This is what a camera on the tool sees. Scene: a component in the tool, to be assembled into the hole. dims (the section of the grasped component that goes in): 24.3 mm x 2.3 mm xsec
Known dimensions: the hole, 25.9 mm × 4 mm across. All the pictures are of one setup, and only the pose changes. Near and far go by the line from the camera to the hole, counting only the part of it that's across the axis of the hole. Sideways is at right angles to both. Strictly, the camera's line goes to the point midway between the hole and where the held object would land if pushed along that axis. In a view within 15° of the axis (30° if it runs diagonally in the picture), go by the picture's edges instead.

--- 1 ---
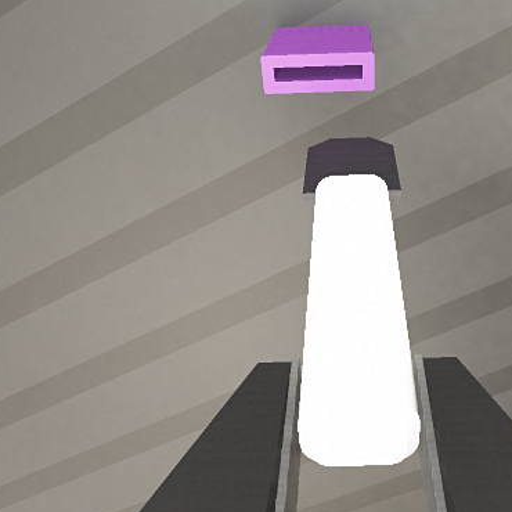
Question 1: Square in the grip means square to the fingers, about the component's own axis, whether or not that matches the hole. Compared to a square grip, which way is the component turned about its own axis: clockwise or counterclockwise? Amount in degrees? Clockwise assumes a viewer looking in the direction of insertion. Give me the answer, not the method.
0.0 deg

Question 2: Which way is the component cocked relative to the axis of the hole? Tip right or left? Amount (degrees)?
left, 0.5 deg

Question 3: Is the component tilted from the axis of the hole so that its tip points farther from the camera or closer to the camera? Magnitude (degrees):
closer, 2.2 deg

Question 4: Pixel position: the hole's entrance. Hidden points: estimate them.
(318, 73)

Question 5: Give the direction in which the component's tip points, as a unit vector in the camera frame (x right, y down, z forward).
[-0.01, -0.59, 0.81]

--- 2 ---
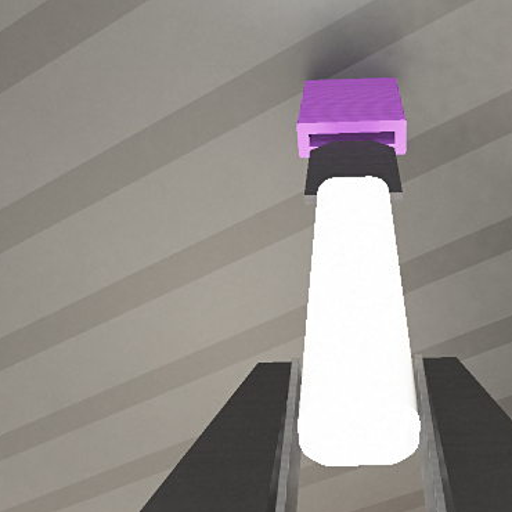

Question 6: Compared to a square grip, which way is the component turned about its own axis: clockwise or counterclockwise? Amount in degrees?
0.0 deg

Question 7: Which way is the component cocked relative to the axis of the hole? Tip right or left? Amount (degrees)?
0.0 deg

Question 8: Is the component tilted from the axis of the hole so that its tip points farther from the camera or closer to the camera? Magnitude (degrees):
0.0 deg

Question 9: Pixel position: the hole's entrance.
(352, 139)

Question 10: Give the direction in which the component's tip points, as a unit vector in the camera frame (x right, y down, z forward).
[-0.01, -0.58, 0.81]

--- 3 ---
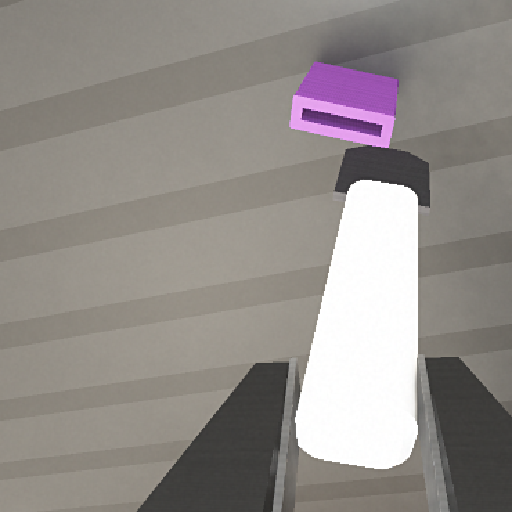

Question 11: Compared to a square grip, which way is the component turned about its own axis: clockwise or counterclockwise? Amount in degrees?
clockwise, 9.6 deg

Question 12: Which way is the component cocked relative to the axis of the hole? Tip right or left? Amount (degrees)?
0.0 deg

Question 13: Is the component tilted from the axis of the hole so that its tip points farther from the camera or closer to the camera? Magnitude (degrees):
0.0 deg

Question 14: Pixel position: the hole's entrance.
(341, 122)

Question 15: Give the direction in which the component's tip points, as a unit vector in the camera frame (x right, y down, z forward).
[0.09, -0.56, 0.82]

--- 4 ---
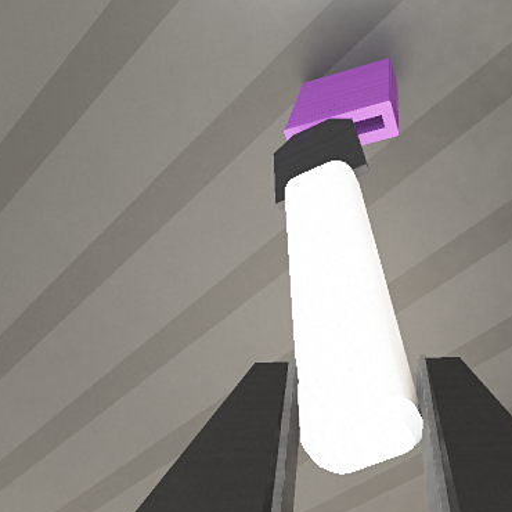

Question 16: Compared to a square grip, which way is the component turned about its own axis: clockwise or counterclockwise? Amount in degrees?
counterclockwise, 21.0 deg

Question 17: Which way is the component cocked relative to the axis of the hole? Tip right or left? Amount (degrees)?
left, 9.9 deg

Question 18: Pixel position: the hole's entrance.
(341, 132)

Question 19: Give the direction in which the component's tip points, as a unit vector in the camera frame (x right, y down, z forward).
[-0.12, -0.61, 0.78]

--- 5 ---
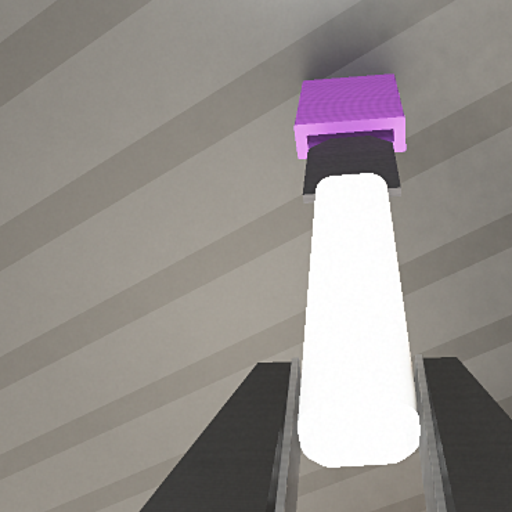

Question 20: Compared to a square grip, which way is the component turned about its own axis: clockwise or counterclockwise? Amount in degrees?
counterclockwise, 2.5 deg

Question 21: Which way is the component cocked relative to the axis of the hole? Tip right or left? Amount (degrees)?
left, 0.2 deg

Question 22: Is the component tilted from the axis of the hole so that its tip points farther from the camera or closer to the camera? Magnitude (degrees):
closer, 0.4 deg

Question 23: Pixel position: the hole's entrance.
(350, 138)

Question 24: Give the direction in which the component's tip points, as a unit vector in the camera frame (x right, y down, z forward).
[-0.01, -0.59, 0.81]

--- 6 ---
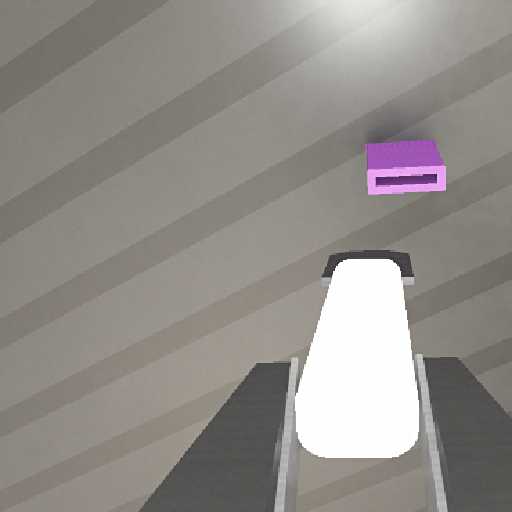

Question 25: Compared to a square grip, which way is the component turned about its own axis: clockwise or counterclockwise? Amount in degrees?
clockwise, 0.4 deg

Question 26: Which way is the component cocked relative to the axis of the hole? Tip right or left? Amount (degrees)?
right, 0.1 deg

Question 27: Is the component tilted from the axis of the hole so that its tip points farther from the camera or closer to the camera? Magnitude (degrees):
farther, 12.3 deg

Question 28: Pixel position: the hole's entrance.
(406, 180)

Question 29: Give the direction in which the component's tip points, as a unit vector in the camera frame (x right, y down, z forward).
[0.05, -0.27, 0.96]

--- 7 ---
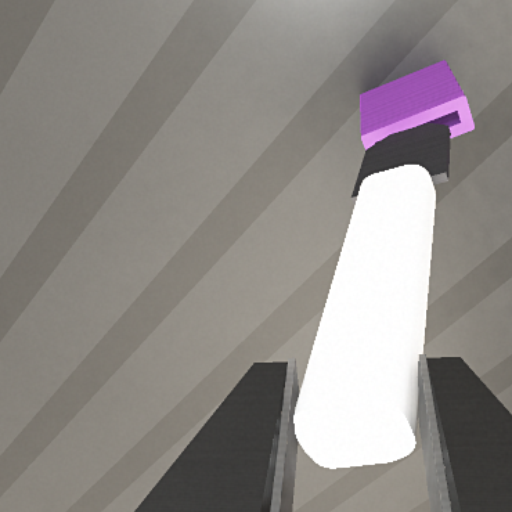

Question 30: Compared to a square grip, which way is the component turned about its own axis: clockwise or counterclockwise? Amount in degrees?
counterclockwise, 19.0 deg

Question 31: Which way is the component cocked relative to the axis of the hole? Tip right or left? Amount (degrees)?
right, 9.2 deg

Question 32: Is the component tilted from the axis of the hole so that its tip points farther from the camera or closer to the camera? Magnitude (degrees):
closer, 1.1 deg

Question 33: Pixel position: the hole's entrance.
(417, 132)

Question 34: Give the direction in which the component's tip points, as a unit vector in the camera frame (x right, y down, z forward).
[0.15, -0.61, 0.78]

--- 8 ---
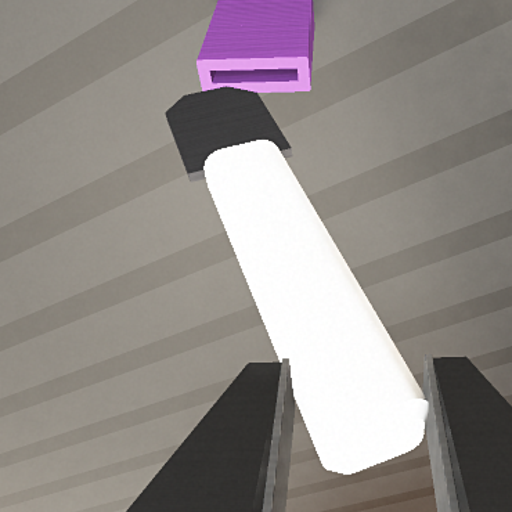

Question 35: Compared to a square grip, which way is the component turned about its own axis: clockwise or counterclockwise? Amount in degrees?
counterclockwise, 0.1 deg

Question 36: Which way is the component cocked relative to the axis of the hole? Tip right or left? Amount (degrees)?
left, 19.7 deg

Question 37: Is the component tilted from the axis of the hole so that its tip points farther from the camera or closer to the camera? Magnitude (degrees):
farther, 9.0 deg

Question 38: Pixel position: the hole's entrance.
(254, 75)

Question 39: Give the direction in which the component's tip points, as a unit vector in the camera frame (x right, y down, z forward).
[-0.38, -0.67, 0.64]
